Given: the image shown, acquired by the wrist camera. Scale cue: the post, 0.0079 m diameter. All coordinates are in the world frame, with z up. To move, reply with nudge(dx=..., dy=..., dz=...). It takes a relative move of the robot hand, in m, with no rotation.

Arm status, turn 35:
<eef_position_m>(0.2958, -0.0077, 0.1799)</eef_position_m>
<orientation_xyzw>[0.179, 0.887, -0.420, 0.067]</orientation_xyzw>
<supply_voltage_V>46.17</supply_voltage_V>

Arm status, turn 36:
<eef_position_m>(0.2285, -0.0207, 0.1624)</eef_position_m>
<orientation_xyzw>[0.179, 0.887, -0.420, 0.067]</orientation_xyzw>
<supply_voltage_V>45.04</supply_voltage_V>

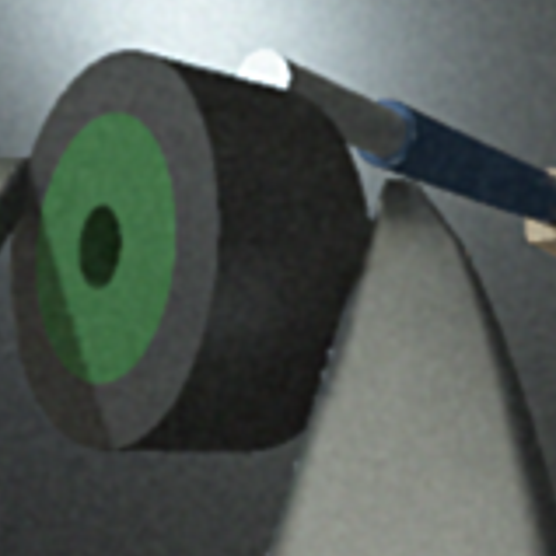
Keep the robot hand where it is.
nudge(dx=0.0000, dy=0.0000, dz=0.0000)

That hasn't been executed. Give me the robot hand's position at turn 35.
(0.2958, -0.0077, 0.1799)
